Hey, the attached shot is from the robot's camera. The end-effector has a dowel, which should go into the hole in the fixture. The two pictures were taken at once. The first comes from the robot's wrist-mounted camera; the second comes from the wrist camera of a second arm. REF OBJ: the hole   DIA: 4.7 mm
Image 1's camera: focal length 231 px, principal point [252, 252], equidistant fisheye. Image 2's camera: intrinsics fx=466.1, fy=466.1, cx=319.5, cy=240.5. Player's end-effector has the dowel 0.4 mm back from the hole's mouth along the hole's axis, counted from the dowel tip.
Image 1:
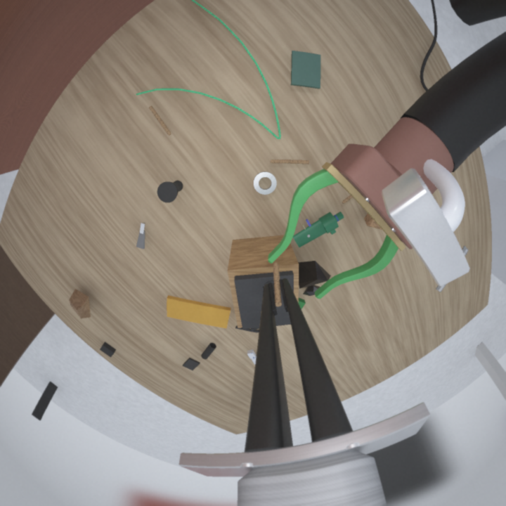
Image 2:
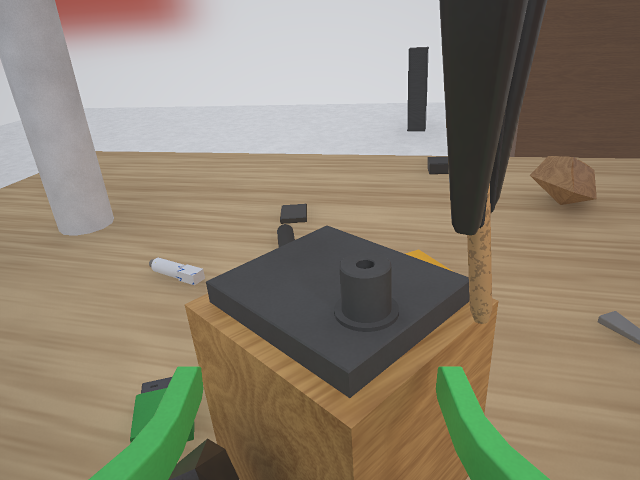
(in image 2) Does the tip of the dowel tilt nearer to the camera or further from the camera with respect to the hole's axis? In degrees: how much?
8° nearer

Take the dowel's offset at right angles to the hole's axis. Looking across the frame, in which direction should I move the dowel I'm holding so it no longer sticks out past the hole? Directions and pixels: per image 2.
To the left.

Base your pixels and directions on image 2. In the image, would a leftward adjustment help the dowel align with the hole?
Yes

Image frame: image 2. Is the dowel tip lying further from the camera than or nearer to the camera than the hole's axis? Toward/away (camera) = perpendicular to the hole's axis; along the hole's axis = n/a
Nearer
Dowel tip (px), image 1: [275, 263]
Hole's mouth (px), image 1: [273, 298]
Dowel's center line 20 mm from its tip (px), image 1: [276, 281]
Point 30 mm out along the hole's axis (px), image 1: [277, 322]
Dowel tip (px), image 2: [481, 320]
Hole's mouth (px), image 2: [365, 263]
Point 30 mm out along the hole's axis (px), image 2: [362, 145]
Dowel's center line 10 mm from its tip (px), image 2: [480, 273]
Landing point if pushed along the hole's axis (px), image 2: [481, 322]
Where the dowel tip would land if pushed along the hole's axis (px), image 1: [275, 263]
